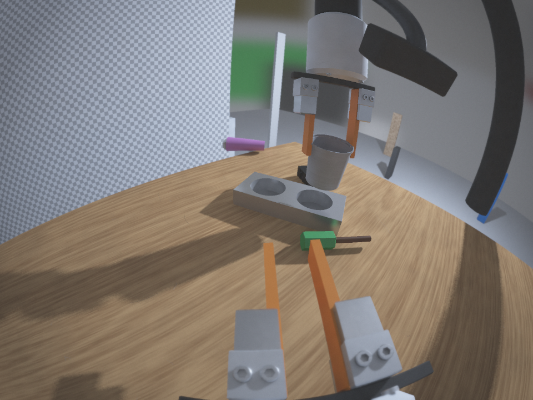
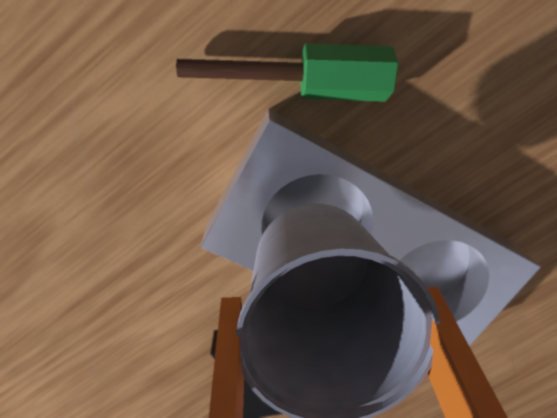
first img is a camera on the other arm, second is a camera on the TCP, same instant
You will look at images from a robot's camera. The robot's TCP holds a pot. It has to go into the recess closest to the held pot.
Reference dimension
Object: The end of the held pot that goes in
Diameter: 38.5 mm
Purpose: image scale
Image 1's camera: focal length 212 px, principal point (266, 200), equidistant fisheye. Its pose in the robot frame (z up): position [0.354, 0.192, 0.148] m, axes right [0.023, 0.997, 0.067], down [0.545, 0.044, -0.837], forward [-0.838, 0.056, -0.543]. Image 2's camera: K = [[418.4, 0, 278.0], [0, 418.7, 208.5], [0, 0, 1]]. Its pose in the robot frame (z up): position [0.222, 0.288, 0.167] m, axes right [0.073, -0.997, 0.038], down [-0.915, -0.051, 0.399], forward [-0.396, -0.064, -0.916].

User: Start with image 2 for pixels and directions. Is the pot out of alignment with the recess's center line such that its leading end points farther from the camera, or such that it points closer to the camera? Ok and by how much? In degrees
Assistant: 5° farther
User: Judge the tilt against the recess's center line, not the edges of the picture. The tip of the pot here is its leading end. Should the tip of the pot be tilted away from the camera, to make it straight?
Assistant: No
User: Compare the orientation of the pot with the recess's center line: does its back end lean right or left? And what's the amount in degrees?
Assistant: 2° right
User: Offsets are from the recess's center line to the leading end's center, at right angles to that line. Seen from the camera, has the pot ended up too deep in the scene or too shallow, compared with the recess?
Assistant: Too shallow
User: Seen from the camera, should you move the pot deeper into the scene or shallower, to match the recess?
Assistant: Deeper
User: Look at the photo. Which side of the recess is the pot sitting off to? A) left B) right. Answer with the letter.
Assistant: A
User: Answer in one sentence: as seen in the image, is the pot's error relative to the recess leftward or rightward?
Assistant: Its error is leftward.
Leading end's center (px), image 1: (322, 180)
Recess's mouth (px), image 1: (314, 199)
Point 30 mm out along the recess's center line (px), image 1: (319, 176)
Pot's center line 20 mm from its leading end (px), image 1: (326, 164)
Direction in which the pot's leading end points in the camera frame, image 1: [-0.07, 0.78, 0.62]
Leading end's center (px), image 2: (314, 258)
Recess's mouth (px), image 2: (317, 227)
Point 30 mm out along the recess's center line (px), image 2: (328, 268)
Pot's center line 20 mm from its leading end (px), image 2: (322, 288)
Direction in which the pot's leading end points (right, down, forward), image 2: [-0.04, -0.31, 0.95]
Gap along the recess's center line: 25 mm
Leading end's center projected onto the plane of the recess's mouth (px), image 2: (306, 225)
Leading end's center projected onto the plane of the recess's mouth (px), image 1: (318, 199)
